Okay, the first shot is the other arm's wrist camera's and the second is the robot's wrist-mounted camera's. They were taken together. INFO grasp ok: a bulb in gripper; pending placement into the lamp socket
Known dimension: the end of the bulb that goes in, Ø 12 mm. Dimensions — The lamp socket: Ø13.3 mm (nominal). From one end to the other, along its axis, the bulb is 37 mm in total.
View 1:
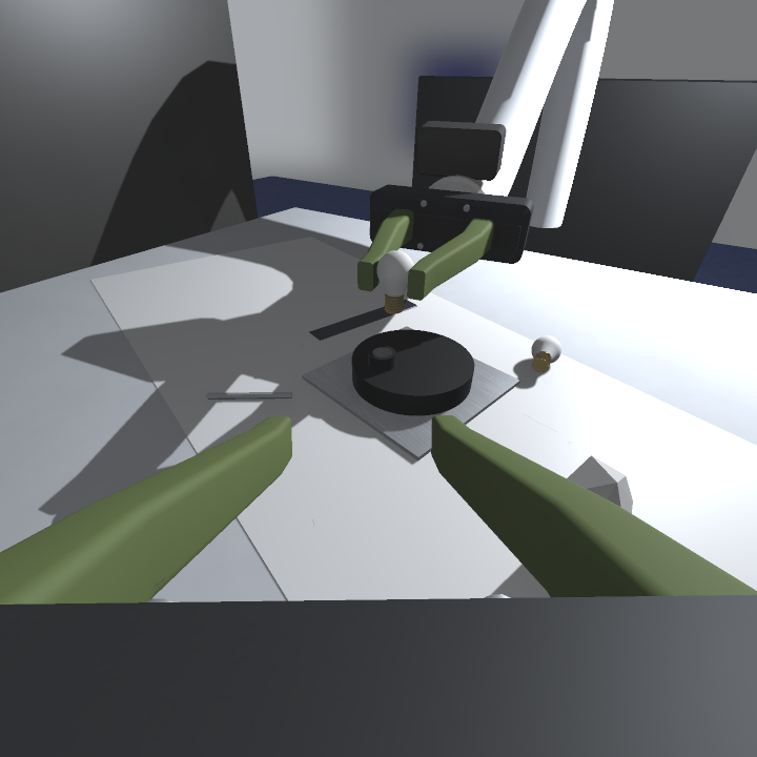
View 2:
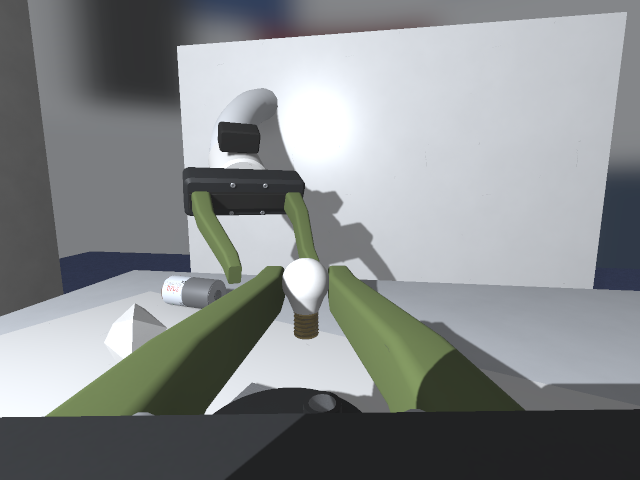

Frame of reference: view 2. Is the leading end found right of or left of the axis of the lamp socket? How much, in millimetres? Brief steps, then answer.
Leading end at (306, 334), lamp socket at (322, 402)
Gap along the axis ≈ 33.8 mm
Pushed straight in, it lands at (306, 399)
Its miss has a component of 15.5 px left
Scale that way ≈ 2.06 px/mm
Offset = 15.5 / 2.06 = 7.5 mm
=> Left, 7.5 mm
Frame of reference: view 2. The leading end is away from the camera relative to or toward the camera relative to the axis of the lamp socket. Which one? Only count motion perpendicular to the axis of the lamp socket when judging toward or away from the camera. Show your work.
View 2: leading end at (306, 334), lamp socket at (322, 402)
View 1: leading end at (393, 310), lamp socket at (382, 352)
Let g be the gap along the axis, d the offset away from view 2's camera, and s the offset to the right in view 2
s ≈ -7.5 mm
In view 2 it looks 29.0 mm out along the axis: 0.82 g + 0.57 d + 0.01 s = 29.0
In view 1 it looks 26.4 mm out along the axis: 0.85 g - 0.49 d + 0.18 s = 26.4
Solving: g = 33.9 mm, d = 2.2 mm
=> Away
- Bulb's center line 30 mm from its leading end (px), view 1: (395, 263)
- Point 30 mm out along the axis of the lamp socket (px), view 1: (383, 312)
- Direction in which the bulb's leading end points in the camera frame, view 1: [-0.02, 0.82, 0.58]
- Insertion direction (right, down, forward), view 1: [-0.02, 0.82, 0.58]
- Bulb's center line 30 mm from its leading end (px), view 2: (305, 272)
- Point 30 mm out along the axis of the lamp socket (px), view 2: (322, 344)
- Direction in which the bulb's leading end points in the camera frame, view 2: [0.00, 0.99, 0.15]
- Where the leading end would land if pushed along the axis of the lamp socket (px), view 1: (391, 356)
